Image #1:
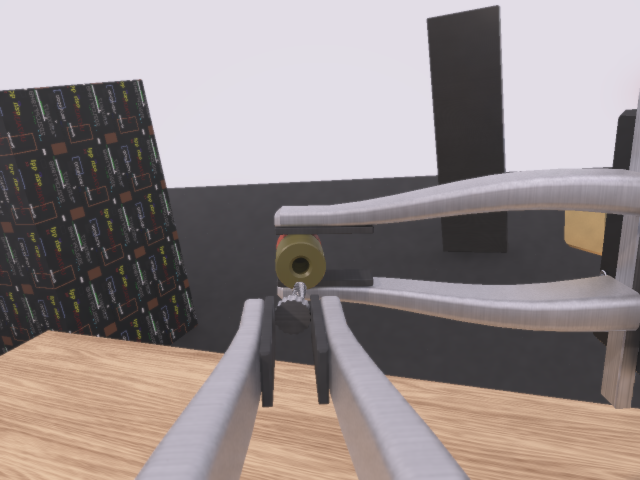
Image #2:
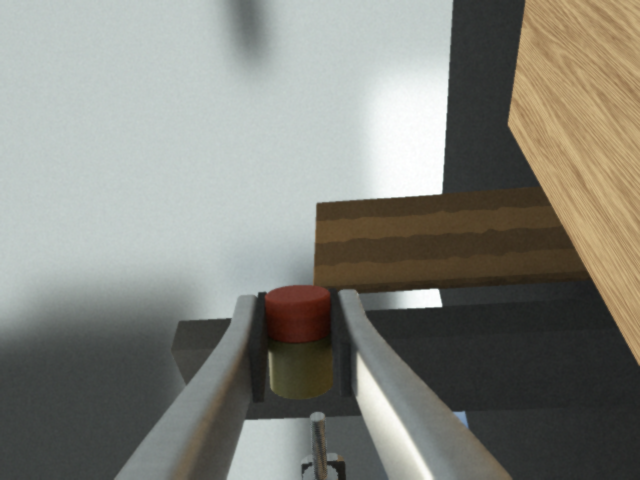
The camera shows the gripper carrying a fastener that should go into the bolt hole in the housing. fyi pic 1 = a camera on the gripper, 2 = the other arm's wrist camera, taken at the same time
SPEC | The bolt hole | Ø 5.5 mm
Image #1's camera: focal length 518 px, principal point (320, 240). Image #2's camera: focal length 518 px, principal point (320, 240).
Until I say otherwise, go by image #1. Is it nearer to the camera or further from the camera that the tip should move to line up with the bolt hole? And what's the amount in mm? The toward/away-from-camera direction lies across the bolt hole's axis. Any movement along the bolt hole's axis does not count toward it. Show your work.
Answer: Image #1: tip at (300, 287), bolt hole at (300, 266)
Image #2: tip at (317, 416), bolt hole at (301, 384)
Let g be the gap along the axis, d the offset away from image #1's camera, and s the offset to the right in image #1
s ≈ -0.7 mm
In image #1 it looks 6.1 mm out along the axis: 0.29 g + 0.96 d + 0.01 s = 6.1
In image #2 it looks 7.9 mm out along the axis: 0.9 g + 0.02 d + 0.44 s = 7.9
Solving: g = 9.0 mm, d = 3.6 mm
Final answer: Nearer, 3.6 mm

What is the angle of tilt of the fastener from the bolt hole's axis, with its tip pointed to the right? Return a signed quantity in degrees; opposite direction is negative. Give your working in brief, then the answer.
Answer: Tip at (300, 287)
20 mm back along its center line: (293, 314)
If it were straight, that would be at (302, 313)
The difference has a component of 8.8 px to the left
At about 3.89 px/mm, that's 8.8 / 3.89 = 2.3 mm
Its back end leans asin(2.3 / 20) = 7° that way, so its tip points to the right
Final answer: 7
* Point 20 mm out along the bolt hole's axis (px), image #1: (302, 288)
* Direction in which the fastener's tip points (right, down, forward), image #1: [0.05, -0.25, 0.97]
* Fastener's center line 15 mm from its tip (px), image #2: (319, 464)
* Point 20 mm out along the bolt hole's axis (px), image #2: (305, 457)
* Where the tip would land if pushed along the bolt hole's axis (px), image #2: (316, 383)
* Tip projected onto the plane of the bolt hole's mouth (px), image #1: (299, 278)

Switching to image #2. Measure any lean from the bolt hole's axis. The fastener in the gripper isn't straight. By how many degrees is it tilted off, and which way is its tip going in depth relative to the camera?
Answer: 7°, tip toward the camera

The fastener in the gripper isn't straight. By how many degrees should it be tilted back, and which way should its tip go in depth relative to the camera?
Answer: 7°, tip away from the camera

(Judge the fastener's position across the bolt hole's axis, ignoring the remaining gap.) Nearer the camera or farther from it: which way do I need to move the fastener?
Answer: Nearer the camera.

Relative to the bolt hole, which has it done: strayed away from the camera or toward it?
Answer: away
